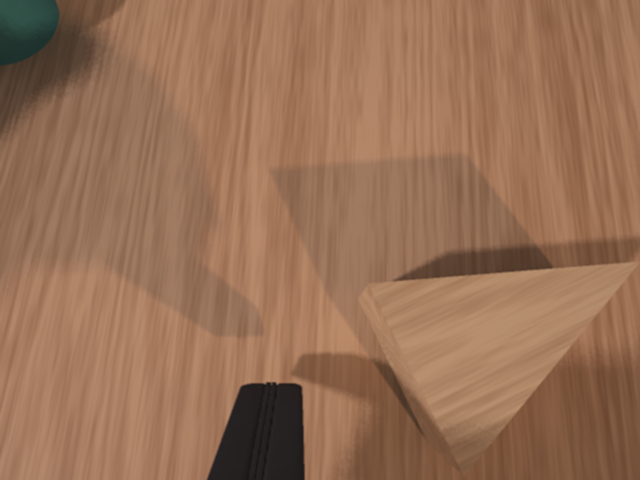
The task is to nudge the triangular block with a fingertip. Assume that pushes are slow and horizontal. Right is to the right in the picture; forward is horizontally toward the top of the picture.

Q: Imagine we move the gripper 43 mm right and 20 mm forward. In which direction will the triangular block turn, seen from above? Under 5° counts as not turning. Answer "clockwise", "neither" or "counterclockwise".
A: clockwise

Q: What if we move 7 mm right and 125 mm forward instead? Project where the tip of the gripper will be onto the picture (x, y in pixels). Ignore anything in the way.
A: (304, 13)

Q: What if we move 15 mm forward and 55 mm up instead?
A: (227, 323)
